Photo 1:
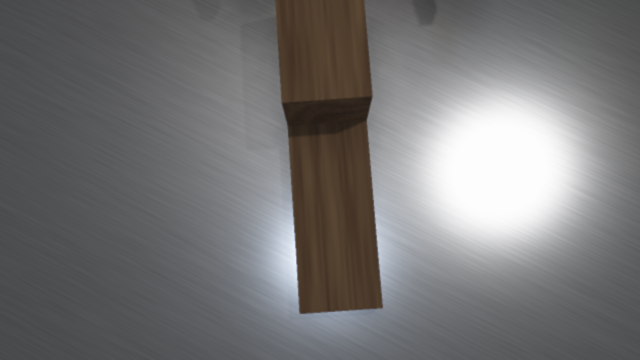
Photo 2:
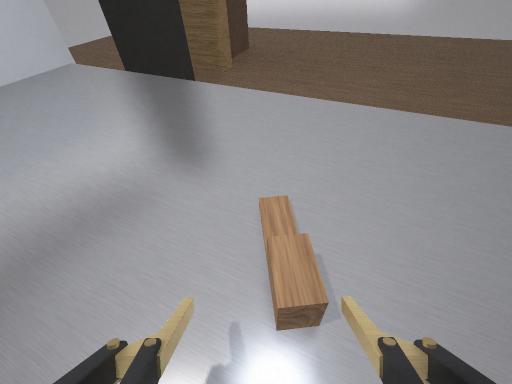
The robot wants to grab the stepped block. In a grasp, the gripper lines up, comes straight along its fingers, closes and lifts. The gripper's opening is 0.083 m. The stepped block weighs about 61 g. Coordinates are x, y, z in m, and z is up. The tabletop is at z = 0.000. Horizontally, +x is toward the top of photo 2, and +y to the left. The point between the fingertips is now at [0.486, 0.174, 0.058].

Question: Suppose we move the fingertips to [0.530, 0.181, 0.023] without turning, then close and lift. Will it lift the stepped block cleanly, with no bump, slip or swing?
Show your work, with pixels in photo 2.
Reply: Open fingertips: [205, 266] and [309, 264]
Their height above the table: 0.023 m
Way in: a finger hits the stepped block at [325, 292].
Answer: No.
